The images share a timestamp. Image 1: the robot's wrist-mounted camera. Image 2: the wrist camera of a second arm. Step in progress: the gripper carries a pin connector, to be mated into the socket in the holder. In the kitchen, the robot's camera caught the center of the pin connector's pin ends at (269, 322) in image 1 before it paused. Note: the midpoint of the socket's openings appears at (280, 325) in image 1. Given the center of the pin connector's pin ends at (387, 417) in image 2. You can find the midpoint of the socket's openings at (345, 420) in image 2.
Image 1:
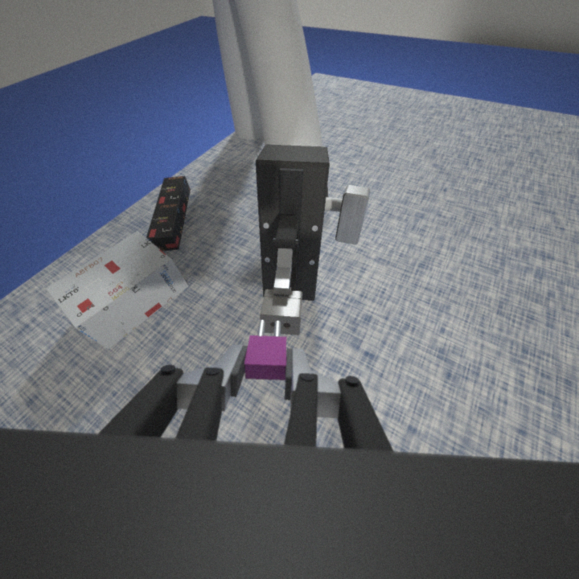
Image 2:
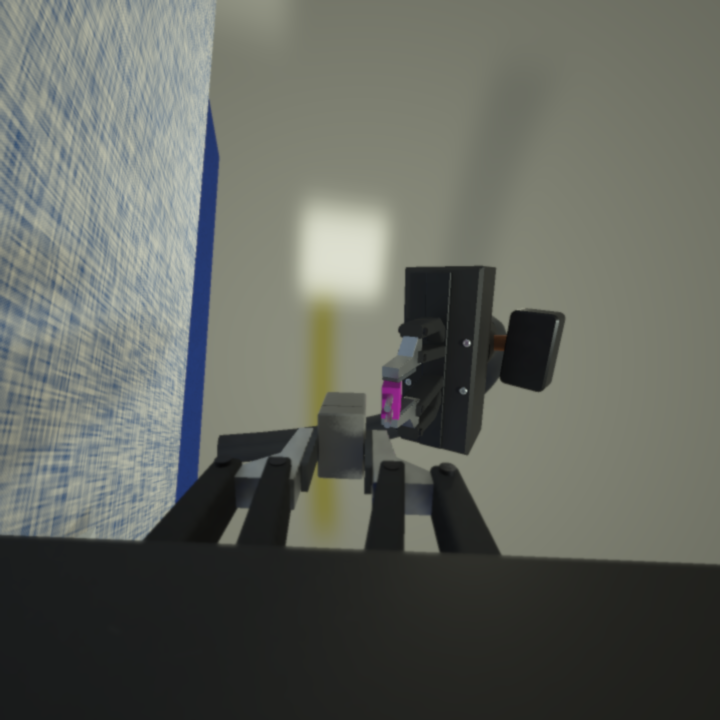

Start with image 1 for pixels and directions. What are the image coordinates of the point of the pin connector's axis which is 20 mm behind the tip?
(267, 350)

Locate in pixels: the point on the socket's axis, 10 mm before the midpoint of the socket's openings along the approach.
(278, 338)

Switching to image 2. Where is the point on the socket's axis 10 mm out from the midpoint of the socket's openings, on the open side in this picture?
(347, 411)

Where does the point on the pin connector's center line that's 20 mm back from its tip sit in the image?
(391, 399)

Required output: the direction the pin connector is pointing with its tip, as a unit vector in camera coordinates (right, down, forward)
[-0.18, 0.28, -0.95]

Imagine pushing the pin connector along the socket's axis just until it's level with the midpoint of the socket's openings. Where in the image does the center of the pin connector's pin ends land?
(389, 430)

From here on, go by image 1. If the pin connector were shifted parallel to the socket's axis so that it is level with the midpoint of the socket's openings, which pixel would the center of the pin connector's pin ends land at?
(273, 303)

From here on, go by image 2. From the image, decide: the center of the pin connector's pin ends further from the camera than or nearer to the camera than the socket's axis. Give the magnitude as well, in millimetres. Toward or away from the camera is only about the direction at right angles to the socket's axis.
Further, 4 mm

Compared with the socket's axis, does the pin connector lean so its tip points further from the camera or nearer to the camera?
Further

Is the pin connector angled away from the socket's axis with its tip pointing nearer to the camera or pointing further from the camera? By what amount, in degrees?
Further, 4°

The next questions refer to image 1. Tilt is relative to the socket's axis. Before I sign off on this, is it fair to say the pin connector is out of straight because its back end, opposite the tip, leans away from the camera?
No

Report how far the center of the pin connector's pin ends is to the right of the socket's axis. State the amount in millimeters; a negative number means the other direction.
-6

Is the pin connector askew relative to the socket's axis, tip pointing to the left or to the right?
Left
